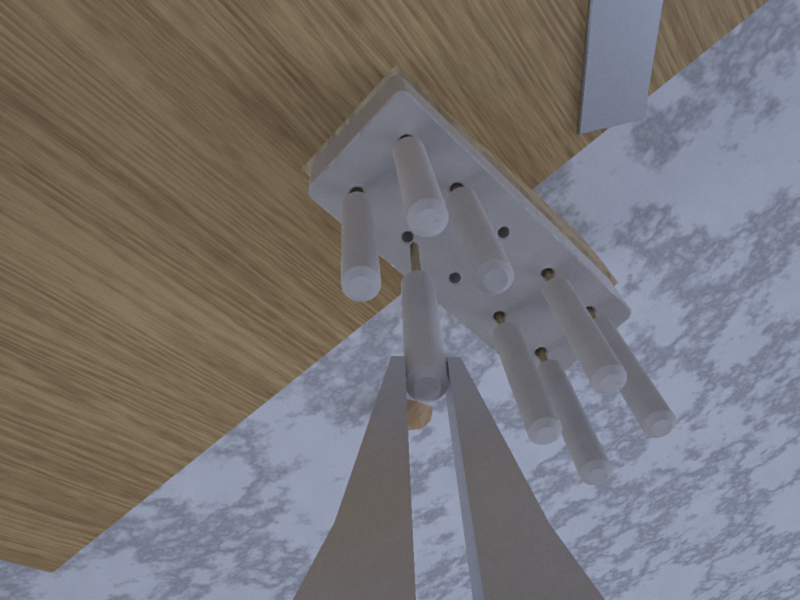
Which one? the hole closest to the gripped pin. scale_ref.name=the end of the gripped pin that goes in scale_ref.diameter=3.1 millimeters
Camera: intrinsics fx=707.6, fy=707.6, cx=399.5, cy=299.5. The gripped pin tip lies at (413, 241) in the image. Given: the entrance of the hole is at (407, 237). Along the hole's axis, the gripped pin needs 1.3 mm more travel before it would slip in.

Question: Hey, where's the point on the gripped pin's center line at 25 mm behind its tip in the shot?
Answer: (416, 269)

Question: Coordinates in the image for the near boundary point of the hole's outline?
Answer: (406, 232)

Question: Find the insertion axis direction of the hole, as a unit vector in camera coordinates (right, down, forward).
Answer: [-0.07, -0.47, 0.88]

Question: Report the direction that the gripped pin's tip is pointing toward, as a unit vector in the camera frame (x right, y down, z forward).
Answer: [-0.02, -0.43, 0.90]

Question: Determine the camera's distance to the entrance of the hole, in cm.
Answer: 25.7 cm

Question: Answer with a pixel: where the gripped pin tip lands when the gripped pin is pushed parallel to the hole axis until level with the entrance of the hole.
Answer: (413, 240)

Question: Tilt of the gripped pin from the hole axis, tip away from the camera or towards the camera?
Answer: Away

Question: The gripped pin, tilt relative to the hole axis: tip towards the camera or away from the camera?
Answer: Away

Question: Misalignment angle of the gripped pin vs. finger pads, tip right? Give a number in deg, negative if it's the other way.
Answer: 0

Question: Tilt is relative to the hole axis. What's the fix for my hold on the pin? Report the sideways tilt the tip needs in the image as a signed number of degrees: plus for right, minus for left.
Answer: -3°

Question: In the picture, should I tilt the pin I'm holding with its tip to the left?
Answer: Yes

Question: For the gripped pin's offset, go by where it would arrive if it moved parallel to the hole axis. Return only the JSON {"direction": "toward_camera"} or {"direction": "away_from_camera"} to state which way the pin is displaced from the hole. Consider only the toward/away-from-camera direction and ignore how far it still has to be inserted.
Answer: {"direction": "away_from_camera"}

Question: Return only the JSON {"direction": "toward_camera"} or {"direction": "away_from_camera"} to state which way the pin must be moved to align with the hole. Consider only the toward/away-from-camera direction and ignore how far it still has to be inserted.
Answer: {"direction": "toward_camera"}
